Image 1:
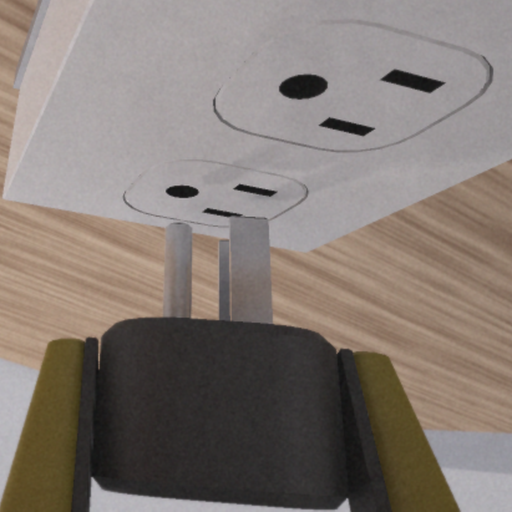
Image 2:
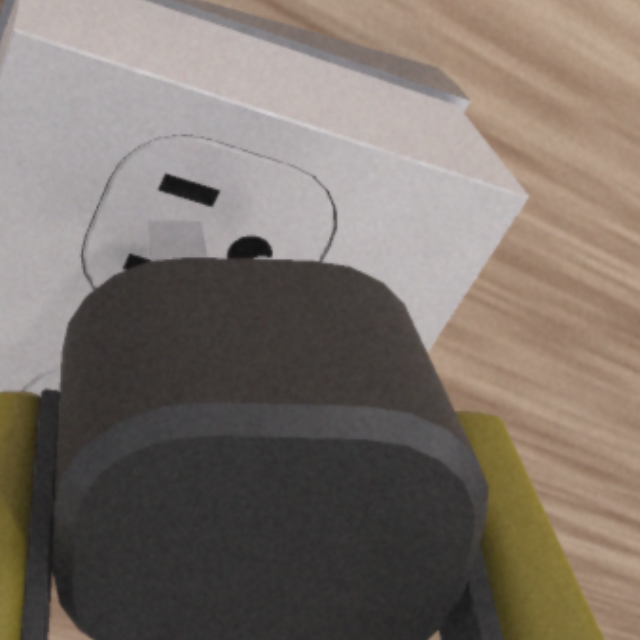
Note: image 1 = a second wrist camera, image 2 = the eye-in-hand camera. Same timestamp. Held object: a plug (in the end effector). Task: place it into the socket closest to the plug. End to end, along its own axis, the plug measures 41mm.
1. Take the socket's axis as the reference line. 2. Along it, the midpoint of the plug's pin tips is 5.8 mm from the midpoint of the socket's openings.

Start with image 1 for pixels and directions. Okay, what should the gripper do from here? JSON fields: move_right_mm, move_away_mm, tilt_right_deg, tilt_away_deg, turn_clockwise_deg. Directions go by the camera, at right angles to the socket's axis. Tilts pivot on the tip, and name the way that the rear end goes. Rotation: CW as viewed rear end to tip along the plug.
{"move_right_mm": 0.0, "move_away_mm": 0.0, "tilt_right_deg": 0, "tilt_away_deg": 0, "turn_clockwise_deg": 18}
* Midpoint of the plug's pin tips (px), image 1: (212, 228)
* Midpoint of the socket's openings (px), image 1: (212, 197)
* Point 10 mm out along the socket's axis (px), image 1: (212, 251)
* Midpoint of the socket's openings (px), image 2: (207, 241)
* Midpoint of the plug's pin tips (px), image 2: (212, 268)
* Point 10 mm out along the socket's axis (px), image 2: (216, 290)
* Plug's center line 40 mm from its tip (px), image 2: (265, 551)
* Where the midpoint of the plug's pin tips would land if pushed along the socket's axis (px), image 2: (207, 242)
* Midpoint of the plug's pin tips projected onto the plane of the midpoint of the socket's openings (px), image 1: (212, 197)
